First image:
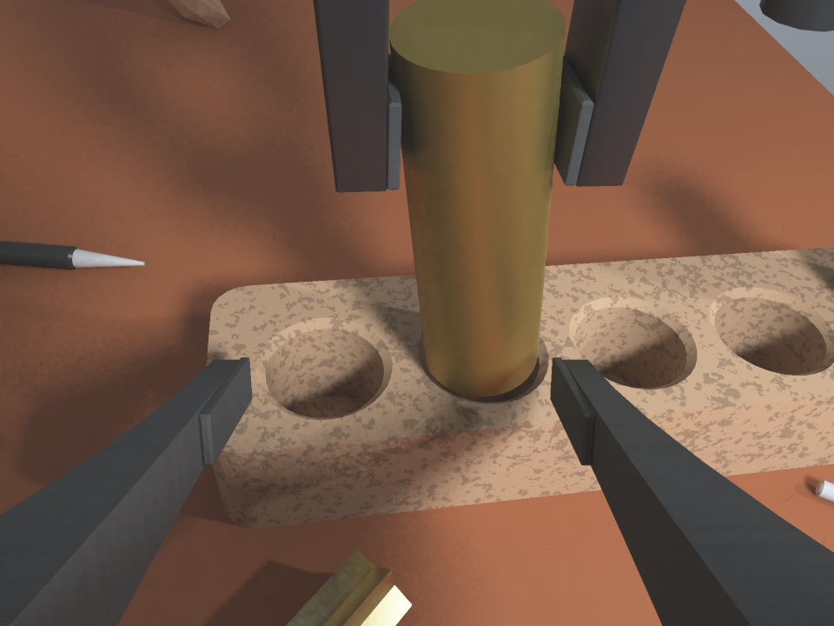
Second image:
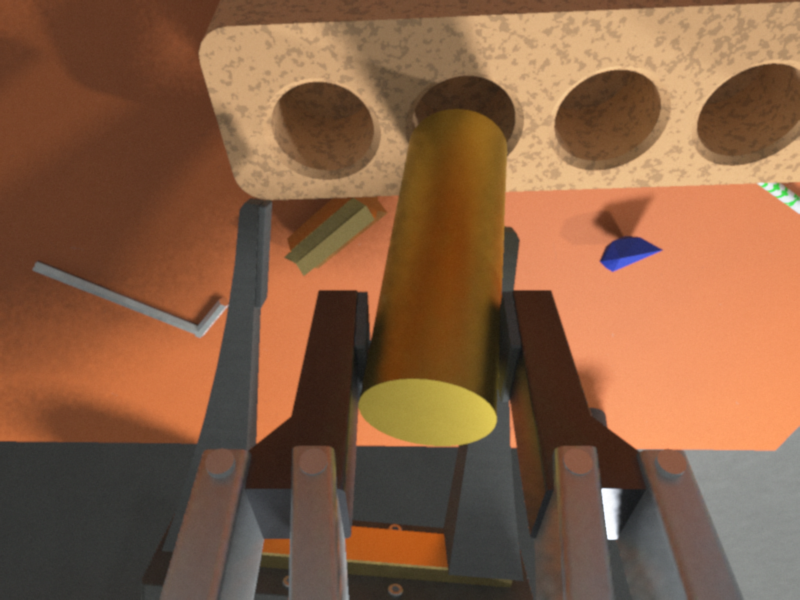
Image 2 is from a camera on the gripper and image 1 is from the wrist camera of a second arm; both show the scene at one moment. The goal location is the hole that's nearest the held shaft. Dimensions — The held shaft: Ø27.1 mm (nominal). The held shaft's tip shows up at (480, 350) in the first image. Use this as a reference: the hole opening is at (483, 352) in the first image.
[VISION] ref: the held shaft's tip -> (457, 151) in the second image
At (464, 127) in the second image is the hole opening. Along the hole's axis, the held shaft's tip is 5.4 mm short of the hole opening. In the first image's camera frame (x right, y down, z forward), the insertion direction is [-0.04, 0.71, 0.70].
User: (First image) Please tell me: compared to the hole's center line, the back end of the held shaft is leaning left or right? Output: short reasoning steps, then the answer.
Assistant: Tip at (480, 350)
50 mm back along its center line: (478, 185)
If it were straight, that would be at (509, 172)
The difference has a component of 27.9 px left
At about 5.3 px/mm, that's 27.9 / 5.3 = 5.3 mm
Its back end leans asin(5.3 / 50) = 6° that way, so its tip points right
So: left

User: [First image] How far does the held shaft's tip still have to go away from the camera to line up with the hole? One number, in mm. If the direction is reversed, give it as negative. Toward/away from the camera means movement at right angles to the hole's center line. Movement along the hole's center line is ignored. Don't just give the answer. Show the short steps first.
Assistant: The first image: tip at (480, 350), hole at (483, 352)
The second image: tip at (457, 151), hole at (464, 127)
Let g be the gap along the axis, d the offset away from the first image's camera, and s the offset to the right in the first image
s ≈ -0.7 mm
In the first image it looks 0.5 mm out along the axis: 0.68 g + 0.73 d = 0.5
In the second image it looks 6.0 mm out along the axis: 0.55 g - 0.75 d + 0.37 s = 6.0
Solving: g = 5.4 mm, d = -4.4 mm
So: +4.4

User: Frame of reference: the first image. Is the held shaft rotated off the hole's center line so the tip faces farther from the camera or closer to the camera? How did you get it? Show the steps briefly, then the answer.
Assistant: Tip at (480, 350)
50 mm back along its center line: (478, 185)
If it were straight, that would be at (509, 172)
The difference has a component of 14.7 px closer to the camera
At about 2.96 px/mm, that's 14.7 / 2.96 = 5.0 mm
Its back end leans asin(5.0 / 50) = 6° that way, so its tip points farther from the camera
So: farther

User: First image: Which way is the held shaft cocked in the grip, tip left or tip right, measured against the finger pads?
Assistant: right
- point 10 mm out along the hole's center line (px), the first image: (488, 324)
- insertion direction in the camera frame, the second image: [0.00, -0.74, 0.67]
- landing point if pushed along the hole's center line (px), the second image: (456, 139)
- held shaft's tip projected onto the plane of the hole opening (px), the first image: (478, 364)
